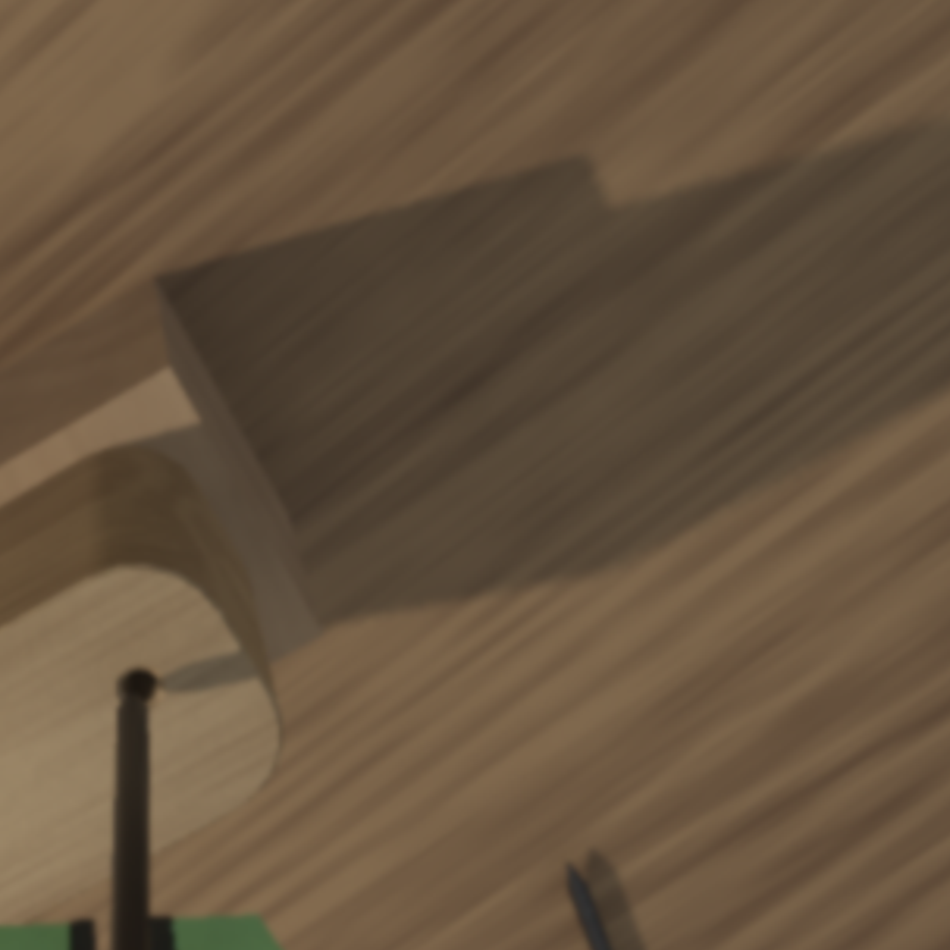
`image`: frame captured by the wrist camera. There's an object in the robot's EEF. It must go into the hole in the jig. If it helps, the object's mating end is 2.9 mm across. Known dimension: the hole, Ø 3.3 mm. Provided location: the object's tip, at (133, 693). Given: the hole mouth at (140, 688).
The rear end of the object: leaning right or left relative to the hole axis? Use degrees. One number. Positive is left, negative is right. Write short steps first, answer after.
Tip at (133, 693)
30 mm back along its center line: (131, 853)
If it were straight, that would be at (144, 853)
The difference has a component of 12.7 px left
At about 13.45 px/mm, that's 12.7 / 13.45 = 0.9 mm
Its rear end leans asin(0.9 / 30) = 2° that way, so its tip points right
So: +2
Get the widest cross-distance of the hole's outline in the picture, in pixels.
37 px
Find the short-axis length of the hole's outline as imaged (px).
34 px
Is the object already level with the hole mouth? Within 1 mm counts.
Yes
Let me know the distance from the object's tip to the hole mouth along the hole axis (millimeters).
0.2 mm
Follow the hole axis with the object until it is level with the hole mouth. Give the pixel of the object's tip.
(132, 692)
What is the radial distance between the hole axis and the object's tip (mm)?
0.8 mm
